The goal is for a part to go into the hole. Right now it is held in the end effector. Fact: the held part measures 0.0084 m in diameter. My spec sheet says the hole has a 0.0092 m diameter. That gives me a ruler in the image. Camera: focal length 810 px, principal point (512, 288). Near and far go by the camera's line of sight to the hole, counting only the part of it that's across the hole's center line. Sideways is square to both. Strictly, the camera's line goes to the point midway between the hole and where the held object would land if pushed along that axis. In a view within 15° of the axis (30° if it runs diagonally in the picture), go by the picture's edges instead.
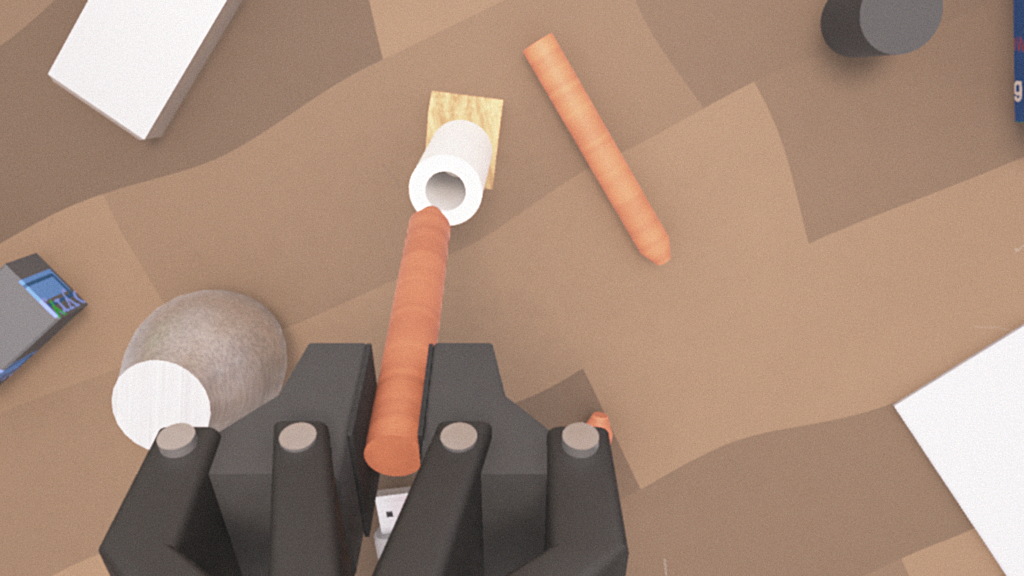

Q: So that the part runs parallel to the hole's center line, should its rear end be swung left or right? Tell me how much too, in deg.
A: Left, 7°
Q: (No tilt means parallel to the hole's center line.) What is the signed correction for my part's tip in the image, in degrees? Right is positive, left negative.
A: 7°
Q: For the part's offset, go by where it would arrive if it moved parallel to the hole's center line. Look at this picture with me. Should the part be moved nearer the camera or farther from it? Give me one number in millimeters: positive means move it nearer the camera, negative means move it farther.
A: +1 mm
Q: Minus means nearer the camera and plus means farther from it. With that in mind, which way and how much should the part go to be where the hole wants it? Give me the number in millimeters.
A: -1 mm
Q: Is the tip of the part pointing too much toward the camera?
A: Yes
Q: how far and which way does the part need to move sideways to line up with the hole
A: 1 mm right
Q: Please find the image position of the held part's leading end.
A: (431, 213)
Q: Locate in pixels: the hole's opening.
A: (445, 191)
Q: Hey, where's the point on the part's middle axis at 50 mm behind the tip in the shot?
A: (405, 382)
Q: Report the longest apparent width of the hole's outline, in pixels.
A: 42 px
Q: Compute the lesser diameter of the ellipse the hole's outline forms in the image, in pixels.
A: 39 px
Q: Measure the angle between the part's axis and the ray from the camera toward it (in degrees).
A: 32°
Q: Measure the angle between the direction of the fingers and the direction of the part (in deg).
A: 0°
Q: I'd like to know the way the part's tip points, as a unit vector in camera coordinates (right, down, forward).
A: [0.00, -0.59, 0.80]
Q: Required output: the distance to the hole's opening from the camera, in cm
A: 18.0 cm
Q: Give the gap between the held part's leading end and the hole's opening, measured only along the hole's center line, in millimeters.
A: 14 mm
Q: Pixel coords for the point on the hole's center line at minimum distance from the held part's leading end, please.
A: (437, 212)
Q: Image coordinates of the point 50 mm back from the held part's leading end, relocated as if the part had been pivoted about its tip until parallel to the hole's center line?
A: (387, 322)
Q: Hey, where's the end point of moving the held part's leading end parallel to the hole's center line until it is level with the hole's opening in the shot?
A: (440, 192)
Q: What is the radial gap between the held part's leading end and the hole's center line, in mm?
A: 1 mm
